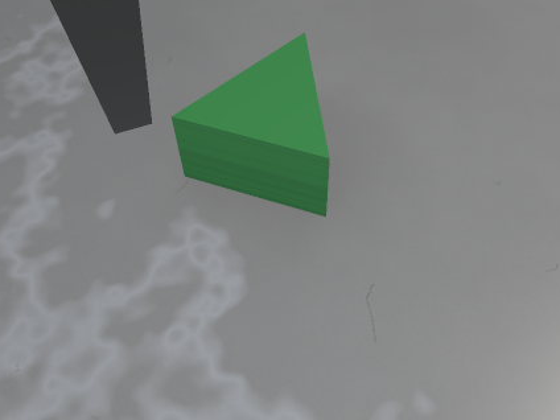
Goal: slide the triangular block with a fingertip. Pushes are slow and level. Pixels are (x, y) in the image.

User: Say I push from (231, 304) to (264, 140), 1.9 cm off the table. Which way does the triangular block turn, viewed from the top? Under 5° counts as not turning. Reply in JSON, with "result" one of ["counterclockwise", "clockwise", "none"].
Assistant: {"result": "none"}
